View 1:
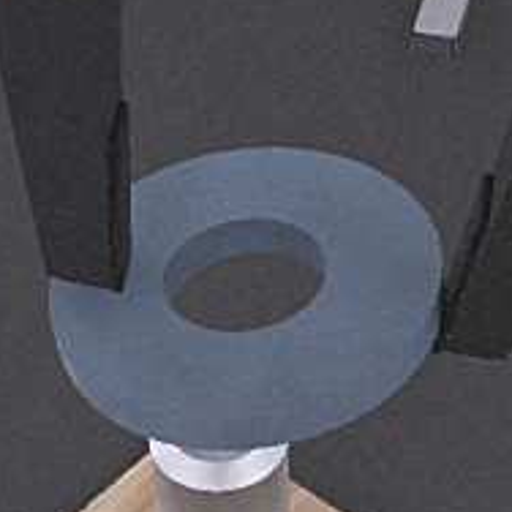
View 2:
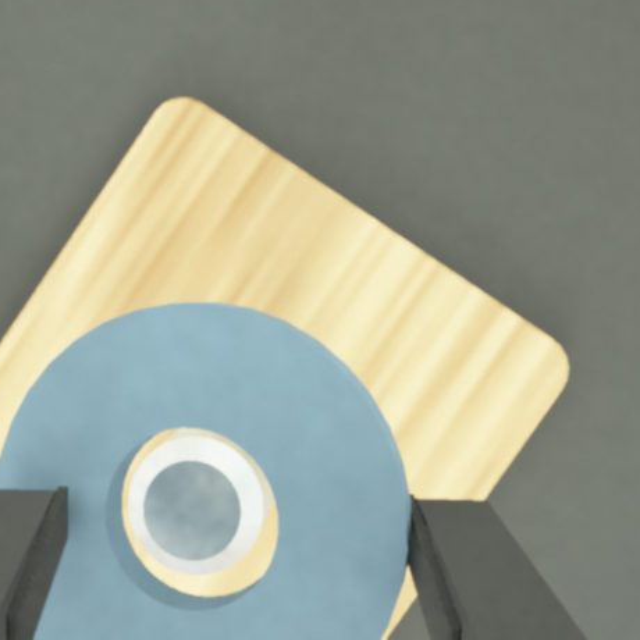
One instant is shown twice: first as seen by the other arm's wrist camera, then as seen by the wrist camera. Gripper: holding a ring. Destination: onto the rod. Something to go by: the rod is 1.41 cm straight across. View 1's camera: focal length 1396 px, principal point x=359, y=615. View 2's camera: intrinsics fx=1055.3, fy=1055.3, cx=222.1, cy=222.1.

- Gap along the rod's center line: 13 mm
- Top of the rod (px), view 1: x=217, y=424
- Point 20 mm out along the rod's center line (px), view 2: x=148, y=567
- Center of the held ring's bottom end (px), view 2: x=203, y=508
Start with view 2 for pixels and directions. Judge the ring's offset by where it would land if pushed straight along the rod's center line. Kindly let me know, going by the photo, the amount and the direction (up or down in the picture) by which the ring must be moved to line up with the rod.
Down, 3 mm
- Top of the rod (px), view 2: x=191, y=510
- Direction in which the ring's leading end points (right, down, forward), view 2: [0.26, 0.04, 0.96]
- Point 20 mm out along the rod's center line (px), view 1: x=206, y=272
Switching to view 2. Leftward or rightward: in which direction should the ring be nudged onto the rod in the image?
Leftward
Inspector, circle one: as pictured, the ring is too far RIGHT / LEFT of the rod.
Right
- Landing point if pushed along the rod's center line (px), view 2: x=225, y=478
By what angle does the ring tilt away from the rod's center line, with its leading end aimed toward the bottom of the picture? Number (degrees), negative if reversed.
0
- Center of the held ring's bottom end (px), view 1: x=250, y=306
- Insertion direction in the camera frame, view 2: [0.15, 0.04, 0.99]
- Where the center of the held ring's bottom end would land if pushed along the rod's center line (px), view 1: x=254, y=402
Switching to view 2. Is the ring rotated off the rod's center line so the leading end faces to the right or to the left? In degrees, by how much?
Right, 7°
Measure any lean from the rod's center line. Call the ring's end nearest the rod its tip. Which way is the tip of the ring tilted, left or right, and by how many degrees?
Right, 7 degrees
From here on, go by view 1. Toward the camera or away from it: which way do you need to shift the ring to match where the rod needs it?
Toward
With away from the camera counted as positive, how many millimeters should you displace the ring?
-3 mm
